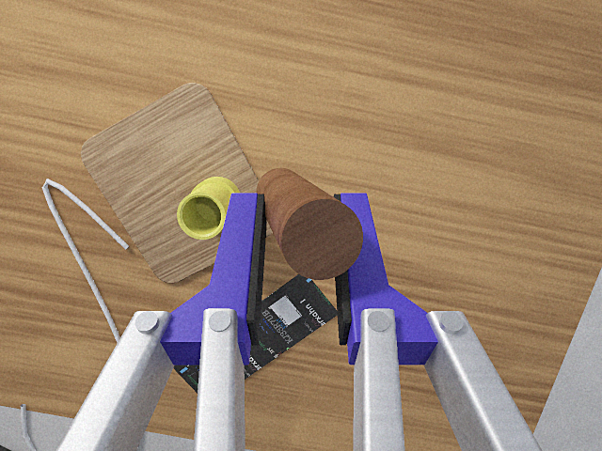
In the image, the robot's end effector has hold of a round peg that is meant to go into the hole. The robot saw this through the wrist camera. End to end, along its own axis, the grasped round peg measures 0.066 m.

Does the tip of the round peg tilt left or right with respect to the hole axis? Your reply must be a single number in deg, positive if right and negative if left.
-10
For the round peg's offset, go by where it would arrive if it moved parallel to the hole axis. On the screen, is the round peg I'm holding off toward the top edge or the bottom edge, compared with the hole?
top
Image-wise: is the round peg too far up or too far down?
Too far up
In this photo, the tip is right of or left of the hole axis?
right
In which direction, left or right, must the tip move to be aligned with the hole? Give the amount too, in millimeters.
45.0 mm left
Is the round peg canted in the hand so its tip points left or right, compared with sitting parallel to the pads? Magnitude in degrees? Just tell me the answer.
10° left
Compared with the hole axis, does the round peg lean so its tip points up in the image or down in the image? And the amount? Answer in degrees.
1° down
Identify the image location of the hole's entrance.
(201, 216)
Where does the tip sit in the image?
(280, 192)
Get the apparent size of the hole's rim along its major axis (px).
40
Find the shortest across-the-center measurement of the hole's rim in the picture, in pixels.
37
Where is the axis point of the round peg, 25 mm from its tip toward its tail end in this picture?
(291, 205)
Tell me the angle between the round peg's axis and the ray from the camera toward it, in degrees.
12
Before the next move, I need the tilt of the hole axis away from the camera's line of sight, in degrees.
18
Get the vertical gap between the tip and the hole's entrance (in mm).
67.0
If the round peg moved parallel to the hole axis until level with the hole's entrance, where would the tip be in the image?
(286, 170)
